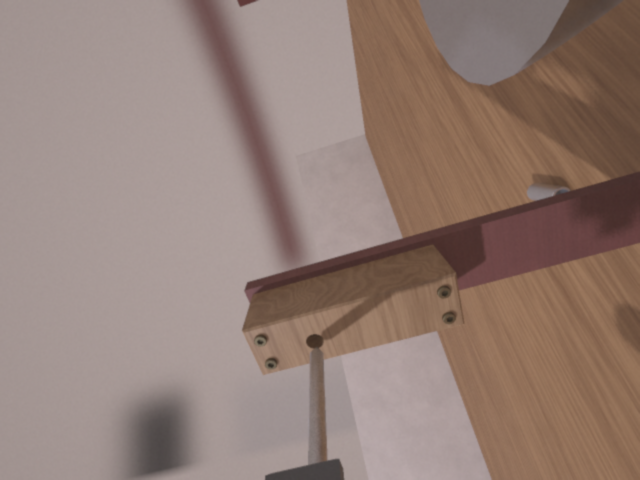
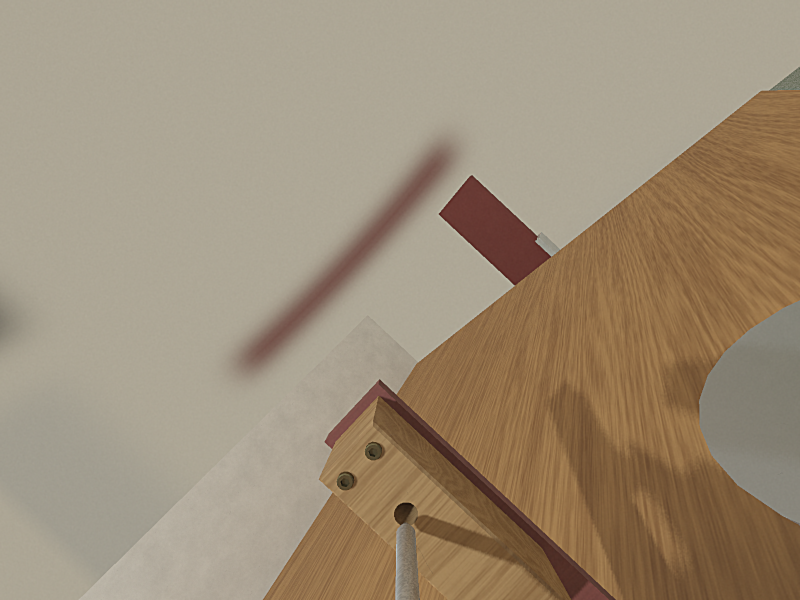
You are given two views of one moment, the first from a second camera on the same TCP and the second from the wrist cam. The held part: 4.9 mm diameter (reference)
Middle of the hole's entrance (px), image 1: [314, 341]
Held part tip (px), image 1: [316, 349]
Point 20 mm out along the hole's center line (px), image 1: [315, 382]
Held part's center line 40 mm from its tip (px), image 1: [317, 454]
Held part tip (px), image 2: [405, 525]
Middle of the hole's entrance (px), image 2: [406, 514]
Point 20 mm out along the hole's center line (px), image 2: [407, 572]
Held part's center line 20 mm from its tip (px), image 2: [407, 590]
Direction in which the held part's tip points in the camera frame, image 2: [0.00, 0.00, 1.00]
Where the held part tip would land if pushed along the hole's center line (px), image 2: [405, 517]
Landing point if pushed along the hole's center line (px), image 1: [316, 342]
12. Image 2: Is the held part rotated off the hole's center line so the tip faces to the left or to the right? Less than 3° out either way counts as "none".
none
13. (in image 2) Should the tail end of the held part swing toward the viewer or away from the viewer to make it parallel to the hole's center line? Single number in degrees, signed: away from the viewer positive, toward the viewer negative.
0
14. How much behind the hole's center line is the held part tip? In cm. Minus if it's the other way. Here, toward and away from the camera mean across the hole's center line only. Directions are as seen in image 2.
0.1
